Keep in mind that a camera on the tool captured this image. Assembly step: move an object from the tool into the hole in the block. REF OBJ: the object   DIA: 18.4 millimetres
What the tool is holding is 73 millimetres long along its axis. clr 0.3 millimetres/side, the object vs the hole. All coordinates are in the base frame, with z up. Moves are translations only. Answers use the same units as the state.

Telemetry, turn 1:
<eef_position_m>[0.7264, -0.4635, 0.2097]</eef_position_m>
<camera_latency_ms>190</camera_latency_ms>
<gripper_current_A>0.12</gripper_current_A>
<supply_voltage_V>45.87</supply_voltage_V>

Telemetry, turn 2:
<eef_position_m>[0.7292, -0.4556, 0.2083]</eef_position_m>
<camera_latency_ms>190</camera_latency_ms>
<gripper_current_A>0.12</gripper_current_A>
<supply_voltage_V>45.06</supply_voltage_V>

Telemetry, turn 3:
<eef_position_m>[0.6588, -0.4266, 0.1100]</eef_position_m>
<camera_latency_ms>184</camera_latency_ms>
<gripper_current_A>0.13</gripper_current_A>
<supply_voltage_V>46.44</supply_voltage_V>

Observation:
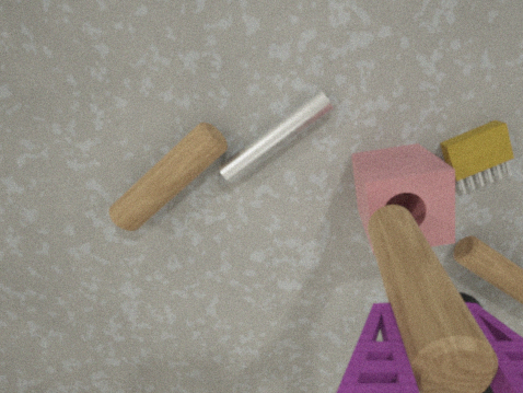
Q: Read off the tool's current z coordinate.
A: 0.1100 m
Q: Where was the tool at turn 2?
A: [0.7292, -0.4556, 0.2083]
